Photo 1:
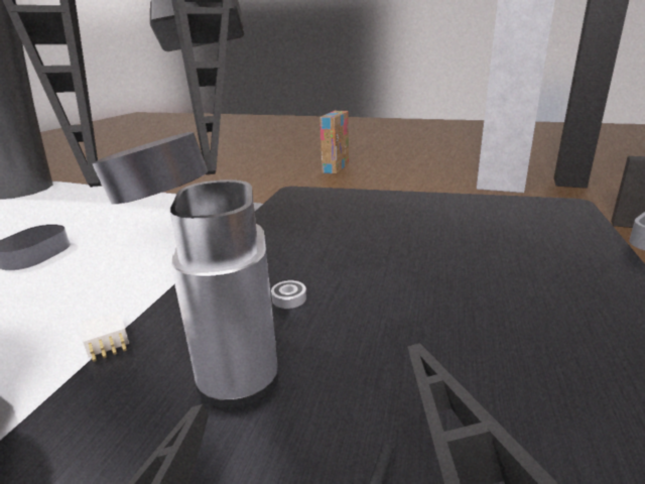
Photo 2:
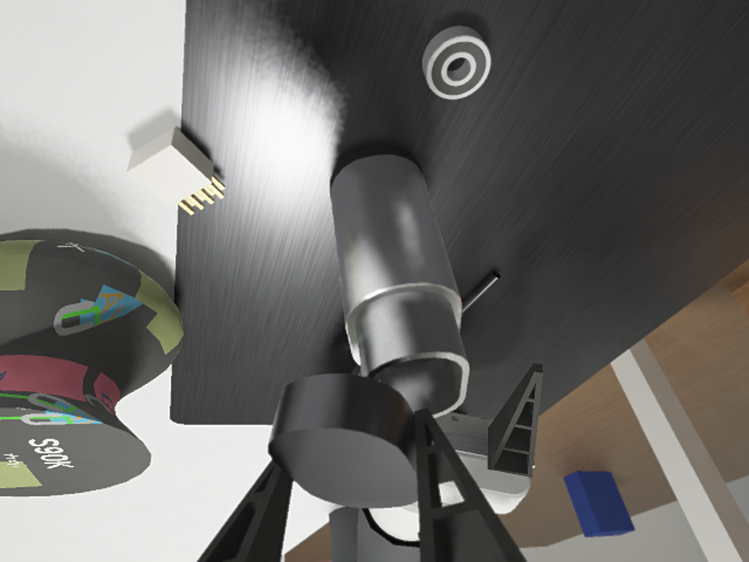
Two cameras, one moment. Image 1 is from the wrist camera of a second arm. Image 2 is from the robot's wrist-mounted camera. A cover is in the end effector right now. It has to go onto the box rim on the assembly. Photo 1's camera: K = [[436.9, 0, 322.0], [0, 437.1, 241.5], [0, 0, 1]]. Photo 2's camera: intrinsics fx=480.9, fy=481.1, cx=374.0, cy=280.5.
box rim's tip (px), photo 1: (213,196)
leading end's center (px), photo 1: (160,183)
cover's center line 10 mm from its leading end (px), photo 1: (150,160)
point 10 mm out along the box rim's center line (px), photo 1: (209,174)
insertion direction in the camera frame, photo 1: [0.04, 0.91, 0.42]
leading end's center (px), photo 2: (355,422)
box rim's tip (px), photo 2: (417,392)
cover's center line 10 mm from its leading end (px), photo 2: (351,453)
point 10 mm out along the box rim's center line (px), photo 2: (422,421)
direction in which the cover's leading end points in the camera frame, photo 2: [0.09, -0.72, 0.68]
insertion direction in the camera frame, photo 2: [-0.13, -0.78, 0.62]
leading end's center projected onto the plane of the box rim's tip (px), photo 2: (353,400)
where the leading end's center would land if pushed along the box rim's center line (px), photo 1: (163,200)
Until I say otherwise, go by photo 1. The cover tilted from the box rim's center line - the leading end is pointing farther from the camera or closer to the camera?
closer
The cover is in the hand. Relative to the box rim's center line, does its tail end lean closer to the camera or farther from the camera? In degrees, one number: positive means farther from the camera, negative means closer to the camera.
+8
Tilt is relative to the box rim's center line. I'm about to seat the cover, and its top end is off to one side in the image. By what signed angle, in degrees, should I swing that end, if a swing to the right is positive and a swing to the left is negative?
11°
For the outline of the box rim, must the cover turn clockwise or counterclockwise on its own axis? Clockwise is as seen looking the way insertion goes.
clockwise
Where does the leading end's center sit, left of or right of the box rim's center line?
left
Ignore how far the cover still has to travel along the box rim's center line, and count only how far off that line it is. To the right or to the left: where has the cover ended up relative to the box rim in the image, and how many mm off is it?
To the left, 20.2 mm
